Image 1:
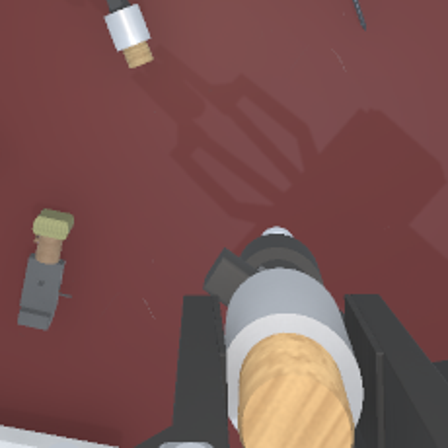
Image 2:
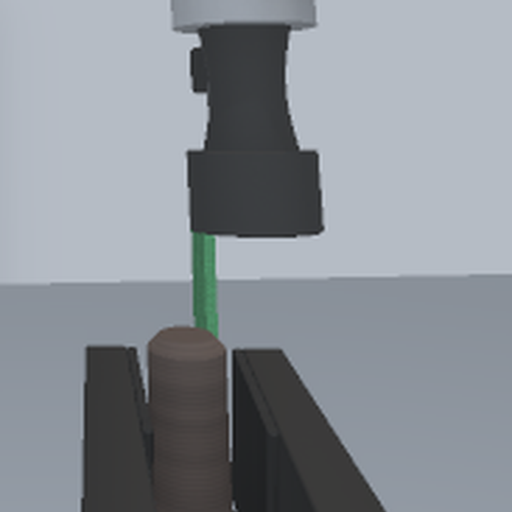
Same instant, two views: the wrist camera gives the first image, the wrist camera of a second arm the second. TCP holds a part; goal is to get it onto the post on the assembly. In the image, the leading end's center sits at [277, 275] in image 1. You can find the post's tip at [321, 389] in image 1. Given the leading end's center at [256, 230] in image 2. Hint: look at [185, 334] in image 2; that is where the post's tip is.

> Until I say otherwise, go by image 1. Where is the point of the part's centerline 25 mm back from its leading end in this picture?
[282, 315]
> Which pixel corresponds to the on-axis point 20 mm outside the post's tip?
[337, 440]
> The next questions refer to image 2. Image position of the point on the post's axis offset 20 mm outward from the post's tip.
[180, 169]
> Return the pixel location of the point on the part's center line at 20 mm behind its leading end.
[247, 99]
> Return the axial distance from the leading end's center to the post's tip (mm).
6.9 mm
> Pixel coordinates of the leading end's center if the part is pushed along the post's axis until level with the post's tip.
[258, 277]
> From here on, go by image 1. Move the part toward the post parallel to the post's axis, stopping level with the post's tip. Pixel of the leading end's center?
[274, 265]
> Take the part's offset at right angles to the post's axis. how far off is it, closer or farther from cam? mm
closer, 32.3 mm
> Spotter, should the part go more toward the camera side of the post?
No
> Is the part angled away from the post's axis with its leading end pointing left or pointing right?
Right
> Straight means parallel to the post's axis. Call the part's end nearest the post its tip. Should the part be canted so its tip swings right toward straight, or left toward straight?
Left
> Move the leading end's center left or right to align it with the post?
Right
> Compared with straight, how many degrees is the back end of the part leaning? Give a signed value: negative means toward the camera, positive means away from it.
-4°
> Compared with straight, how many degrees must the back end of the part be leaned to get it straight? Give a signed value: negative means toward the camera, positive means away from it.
+4°
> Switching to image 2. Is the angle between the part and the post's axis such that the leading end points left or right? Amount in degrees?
Right, 1 degree
